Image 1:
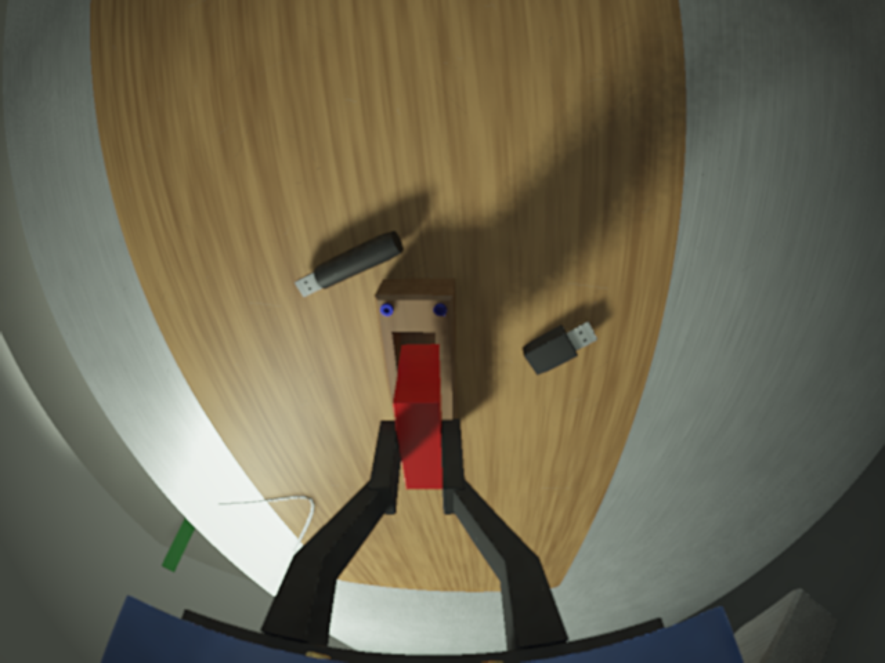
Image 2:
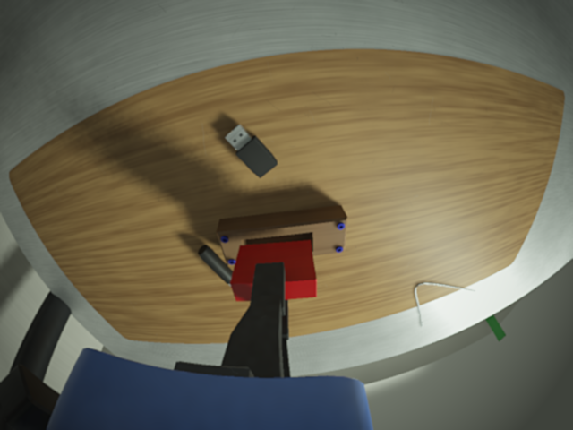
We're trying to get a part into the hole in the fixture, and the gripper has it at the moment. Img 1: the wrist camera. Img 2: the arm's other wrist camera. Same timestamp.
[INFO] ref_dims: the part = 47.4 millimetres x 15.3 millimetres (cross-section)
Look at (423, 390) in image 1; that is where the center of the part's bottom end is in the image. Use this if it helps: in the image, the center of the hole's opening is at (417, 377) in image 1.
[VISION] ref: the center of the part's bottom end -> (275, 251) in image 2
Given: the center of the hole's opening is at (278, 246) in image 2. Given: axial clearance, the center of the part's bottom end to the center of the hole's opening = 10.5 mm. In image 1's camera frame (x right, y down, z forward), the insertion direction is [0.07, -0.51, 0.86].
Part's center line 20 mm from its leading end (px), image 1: (422, 420)
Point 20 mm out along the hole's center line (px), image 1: (411, 407)
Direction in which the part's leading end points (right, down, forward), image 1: [-0.01, -0.45, 0.89]
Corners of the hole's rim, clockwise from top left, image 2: (241, 239), (313, 231), (313, 251), (246, 259)
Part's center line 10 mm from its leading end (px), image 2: (275, 261)
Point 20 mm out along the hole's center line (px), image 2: (279, 265)
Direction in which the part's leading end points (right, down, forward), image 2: [-0.01, -0.45, 0.89]
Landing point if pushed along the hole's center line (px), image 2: (275, 241)
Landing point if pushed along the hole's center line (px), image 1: (426, 375)
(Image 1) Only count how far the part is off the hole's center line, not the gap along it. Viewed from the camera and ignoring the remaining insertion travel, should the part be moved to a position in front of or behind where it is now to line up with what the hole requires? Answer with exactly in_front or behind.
behind
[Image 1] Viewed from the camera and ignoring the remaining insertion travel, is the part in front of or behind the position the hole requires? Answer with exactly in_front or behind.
in_front
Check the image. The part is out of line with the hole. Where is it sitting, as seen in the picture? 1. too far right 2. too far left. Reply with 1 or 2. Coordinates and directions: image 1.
1
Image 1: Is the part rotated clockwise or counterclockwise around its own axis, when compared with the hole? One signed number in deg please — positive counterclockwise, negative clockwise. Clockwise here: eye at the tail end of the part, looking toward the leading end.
0
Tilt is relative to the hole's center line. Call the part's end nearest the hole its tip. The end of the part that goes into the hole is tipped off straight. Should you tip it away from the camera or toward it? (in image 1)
toward
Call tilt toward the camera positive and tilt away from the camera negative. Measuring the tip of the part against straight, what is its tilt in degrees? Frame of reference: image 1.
-5°
